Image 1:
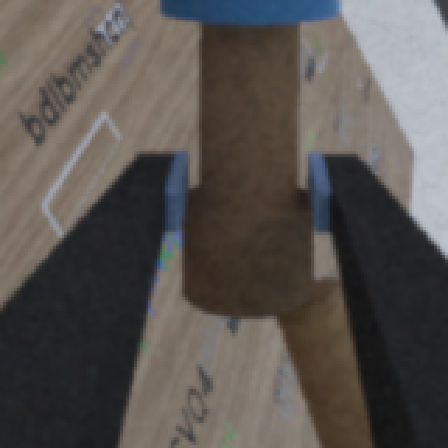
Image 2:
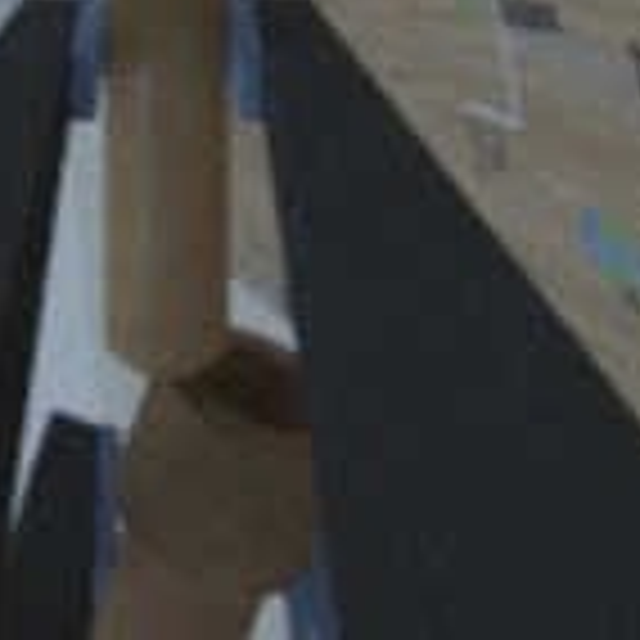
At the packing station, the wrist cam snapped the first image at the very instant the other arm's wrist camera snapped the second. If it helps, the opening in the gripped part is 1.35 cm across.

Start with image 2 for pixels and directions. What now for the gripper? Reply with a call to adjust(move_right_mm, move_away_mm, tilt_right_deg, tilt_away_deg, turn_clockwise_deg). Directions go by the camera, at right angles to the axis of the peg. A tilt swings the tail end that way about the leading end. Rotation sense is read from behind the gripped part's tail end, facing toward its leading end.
adjust(-9.0, -0.4, 20, 1, 0)
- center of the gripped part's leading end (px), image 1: (247, 290)
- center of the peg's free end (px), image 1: (309, 292)
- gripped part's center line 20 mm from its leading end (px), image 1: (248, 162)
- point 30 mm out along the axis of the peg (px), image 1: (246, 110)
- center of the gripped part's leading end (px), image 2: (257, 385)
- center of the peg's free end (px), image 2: (166, 352)
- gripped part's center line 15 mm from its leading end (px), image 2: (206, 523)
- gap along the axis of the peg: 3.5 mm
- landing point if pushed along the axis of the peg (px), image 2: (257, 351)
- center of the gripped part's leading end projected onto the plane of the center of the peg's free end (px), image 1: (254, 311)
